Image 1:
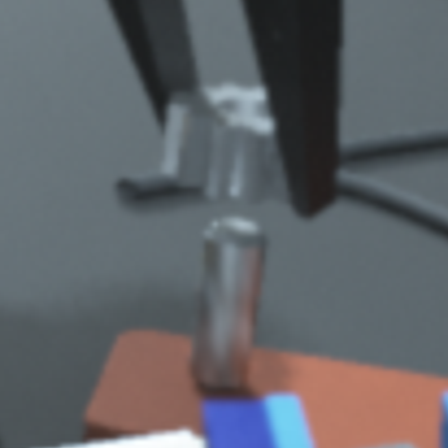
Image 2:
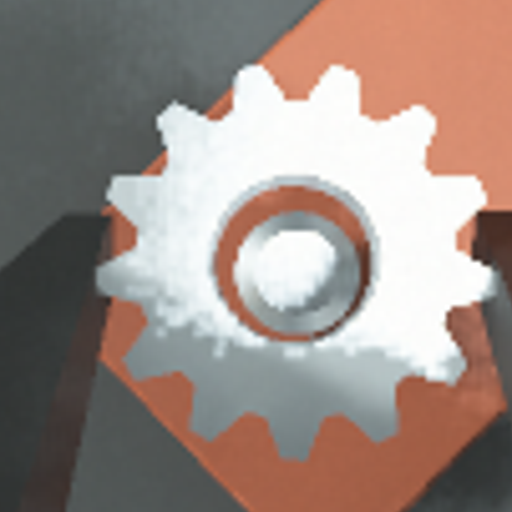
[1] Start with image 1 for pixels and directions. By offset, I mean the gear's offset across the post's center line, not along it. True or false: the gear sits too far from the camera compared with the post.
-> True
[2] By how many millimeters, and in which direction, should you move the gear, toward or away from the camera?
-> 1 mm toward the camera
